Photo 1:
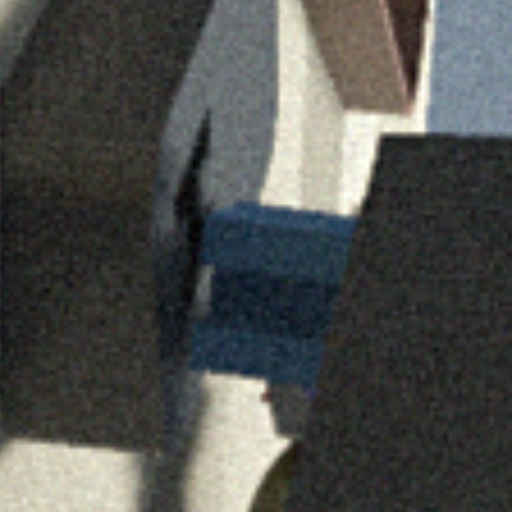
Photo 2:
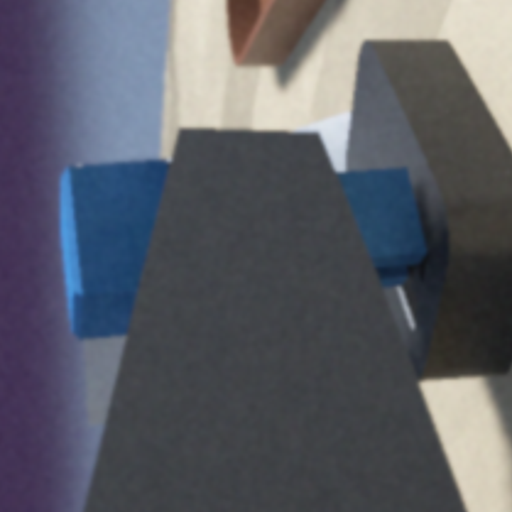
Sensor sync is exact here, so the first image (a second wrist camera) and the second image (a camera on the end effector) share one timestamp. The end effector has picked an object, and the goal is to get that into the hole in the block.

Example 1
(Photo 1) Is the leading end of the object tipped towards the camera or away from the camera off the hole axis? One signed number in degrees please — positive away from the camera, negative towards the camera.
3

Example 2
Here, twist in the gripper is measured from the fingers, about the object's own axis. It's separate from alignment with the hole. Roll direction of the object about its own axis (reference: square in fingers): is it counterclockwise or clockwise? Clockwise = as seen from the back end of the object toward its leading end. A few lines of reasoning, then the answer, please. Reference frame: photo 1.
Across its leading end, its midline runs from (209, 356) to (225, 207)
Square in the fingers, that would run from (219, 341) to (215, 220)
So it's rolled about 29° clockwise
Final answer: Clockwise

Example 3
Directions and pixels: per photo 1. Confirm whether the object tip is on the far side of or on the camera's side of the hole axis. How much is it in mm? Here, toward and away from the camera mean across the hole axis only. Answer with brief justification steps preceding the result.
Photo 1: leading end at (217, 282), hole at (195, 219)
Photo 2: leading end at (404, 227), hole at (408, 262)
Let g be the gap along the axis, d the offset away from photo 1's camera, and s the offset downward in photo 1
s ≈ 5.0 mm
In photo 1 it looks 2.3 mm out along the axis: 0.98 g + 0.19 d = 2.3
In photo 2 it looks -4.8 mm across the axis (down is positive): -0.98 d - 0.22 s = -4.8
Solving: g = 1.6 mm, d = 3.8 mm
Final answer: 3.8 mm to the far side

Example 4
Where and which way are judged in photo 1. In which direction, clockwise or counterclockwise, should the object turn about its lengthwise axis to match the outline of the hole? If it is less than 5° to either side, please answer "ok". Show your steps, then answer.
Across its leading end, its midline runs from (209, 356) to (225, 207)
Matched to the hole, that would run from (219, 341) to (215, 220)
So it's rolled about 29° clockwise
Final answer: Counterclockwise
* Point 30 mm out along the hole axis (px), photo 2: (199, 271)
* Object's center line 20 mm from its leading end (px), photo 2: (264, 239)
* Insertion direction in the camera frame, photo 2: [1.00, -0.04, 0.09]
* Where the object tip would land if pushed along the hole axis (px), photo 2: (414, 227)
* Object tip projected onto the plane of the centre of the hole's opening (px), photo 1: (198, 280)
